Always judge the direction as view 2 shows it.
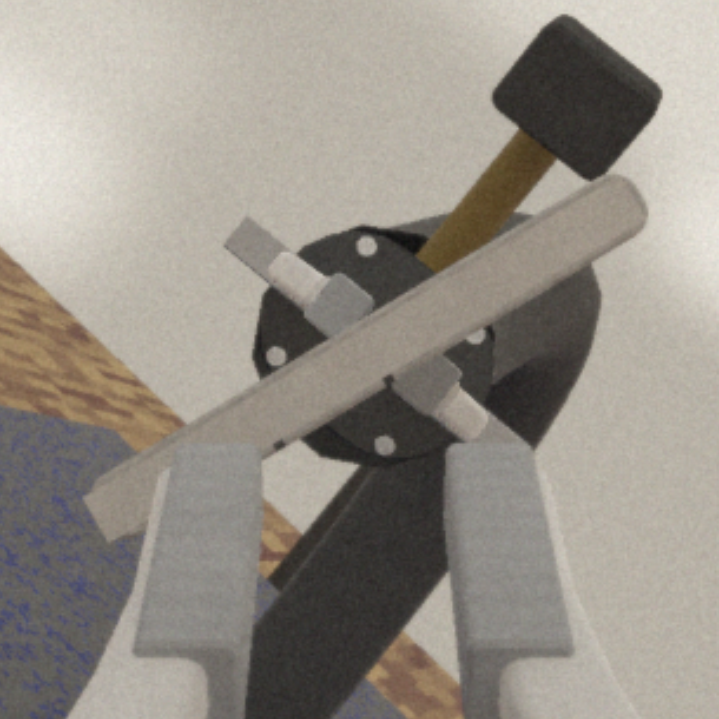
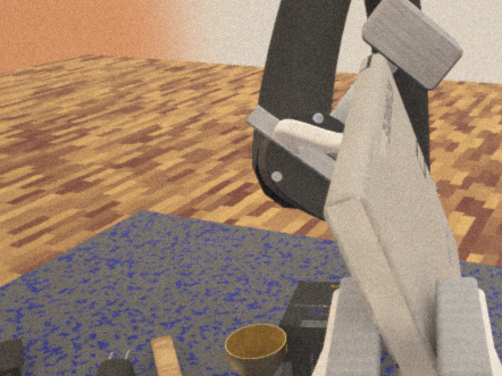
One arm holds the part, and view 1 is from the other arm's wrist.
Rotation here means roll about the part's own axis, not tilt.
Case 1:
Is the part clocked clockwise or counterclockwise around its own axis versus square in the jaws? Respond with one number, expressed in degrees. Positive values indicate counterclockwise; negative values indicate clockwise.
+19.8

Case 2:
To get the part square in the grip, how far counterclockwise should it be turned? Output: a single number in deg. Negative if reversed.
-19.8
